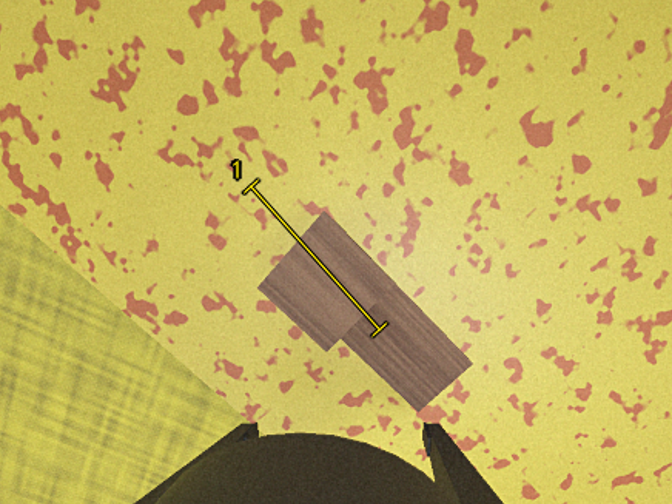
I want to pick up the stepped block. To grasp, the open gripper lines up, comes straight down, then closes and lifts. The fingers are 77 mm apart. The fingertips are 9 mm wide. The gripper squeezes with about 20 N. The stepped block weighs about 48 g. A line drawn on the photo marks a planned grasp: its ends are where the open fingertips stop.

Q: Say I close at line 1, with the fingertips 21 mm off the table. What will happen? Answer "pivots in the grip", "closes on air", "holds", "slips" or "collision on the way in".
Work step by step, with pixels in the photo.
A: Open fingertips: [251, 186] and [379, 329]
Way in: clear.
The fingers overlap it by 24 mm from their tips.
Width at the pads: 34 mm
Once gripped, the pads press on it head-on.
Weight: about 48 g
Center of mass: [356, 303], 14 mm horizontally from the middle of where it's gripped
The pads can hold that.
Answer: holds
